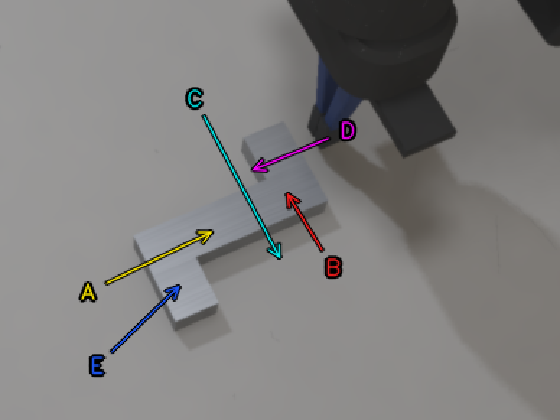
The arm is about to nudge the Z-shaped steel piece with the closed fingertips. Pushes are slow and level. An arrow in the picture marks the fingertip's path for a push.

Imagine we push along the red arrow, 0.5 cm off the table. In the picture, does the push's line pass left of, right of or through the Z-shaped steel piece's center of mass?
Right of it

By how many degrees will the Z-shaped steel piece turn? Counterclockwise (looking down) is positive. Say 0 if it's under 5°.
19
